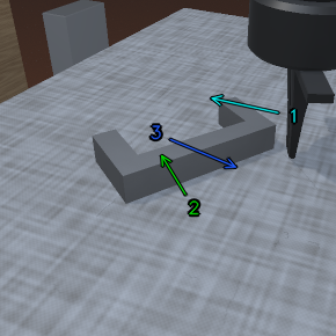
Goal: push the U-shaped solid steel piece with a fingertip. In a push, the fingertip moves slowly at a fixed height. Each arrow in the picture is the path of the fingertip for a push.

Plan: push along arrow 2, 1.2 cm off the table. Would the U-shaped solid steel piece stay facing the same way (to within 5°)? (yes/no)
no
